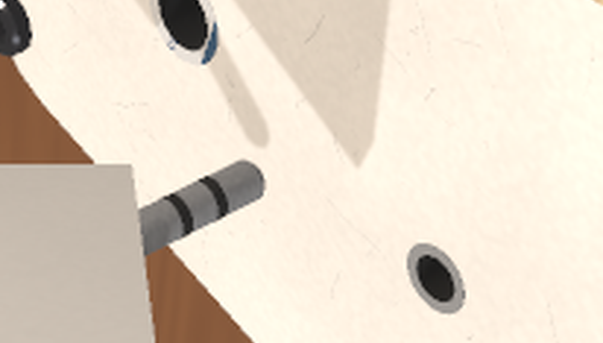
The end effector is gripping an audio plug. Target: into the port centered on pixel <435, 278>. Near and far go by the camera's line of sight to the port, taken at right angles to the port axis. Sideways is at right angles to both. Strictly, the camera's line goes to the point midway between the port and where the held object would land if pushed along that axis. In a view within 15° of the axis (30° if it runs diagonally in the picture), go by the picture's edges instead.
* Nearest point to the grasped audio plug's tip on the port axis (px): (415, 290)
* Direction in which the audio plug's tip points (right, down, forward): [0.81, -0.35, 0.46]
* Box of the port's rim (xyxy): [416, 254, 455, 302]
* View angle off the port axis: 53.5°
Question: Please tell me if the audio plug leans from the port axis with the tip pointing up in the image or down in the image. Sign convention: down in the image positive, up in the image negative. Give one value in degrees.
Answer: 1.4
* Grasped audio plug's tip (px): (254, 176)
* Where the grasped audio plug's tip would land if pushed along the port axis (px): (275, 166)
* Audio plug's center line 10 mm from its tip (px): (156, 225)
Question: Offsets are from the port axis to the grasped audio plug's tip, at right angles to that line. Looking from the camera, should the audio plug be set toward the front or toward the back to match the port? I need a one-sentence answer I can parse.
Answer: It should be set toward the front.
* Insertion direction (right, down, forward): [0.79, -0.36, 0.50]
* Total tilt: 2.8°
